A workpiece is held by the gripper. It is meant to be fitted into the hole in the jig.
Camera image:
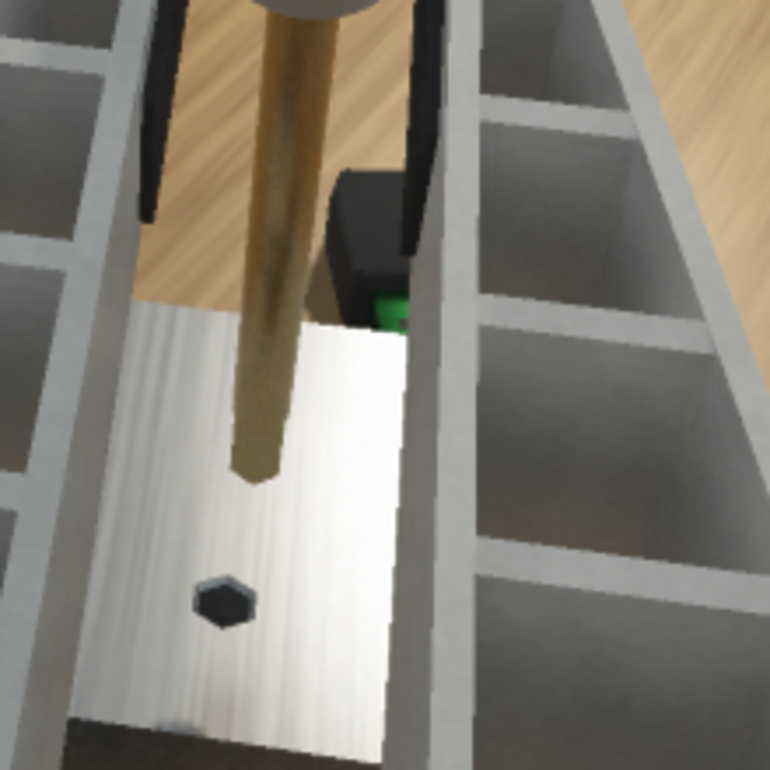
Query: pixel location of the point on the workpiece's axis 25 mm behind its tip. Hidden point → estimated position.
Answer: [270, 316]
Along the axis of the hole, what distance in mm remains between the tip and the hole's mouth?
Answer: 14 mm
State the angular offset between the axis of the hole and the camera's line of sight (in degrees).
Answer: 45
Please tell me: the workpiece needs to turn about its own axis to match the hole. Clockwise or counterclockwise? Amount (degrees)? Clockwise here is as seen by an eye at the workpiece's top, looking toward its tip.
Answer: 0 degrees
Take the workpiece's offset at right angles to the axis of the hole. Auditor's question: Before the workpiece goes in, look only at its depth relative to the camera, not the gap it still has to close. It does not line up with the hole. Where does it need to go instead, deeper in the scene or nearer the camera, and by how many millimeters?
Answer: Nearer the camera, 3 mm
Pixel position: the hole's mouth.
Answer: [224, 601]
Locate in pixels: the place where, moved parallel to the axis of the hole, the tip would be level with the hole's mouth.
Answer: [241, 578]
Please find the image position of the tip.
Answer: [255, 461]
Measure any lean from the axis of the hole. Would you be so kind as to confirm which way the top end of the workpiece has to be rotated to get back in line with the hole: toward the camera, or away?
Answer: Away
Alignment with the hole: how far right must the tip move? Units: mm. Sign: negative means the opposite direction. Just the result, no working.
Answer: -1
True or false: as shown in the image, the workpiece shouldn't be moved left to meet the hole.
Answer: False
